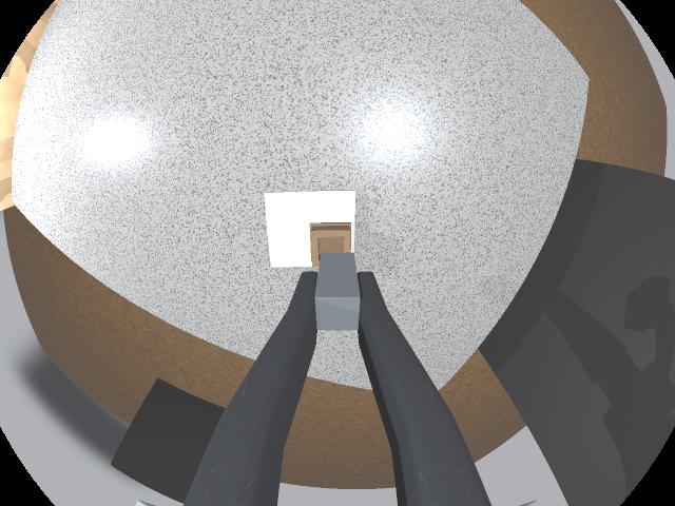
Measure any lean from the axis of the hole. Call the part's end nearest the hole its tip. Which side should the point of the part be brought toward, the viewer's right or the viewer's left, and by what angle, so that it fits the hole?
The viewer's left, 2°
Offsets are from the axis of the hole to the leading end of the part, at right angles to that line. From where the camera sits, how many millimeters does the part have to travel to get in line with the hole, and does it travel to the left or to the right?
4 mm, to the left
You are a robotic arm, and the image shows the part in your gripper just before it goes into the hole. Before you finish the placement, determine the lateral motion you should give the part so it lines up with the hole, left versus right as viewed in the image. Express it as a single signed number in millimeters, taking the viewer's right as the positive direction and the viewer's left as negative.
-4 mm
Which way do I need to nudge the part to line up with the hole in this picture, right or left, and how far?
Left, 4 mm
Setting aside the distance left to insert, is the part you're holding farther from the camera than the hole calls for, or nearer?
Nearer
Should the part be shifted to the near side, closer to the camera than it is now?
No
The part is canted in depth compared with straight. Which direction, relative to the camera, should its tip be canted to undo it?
Away from the camera
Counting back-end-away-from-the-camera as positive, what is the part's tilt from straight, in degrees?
4 degrees
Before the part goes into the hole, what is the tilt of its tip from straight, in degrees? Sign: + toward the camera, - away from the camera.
+4°
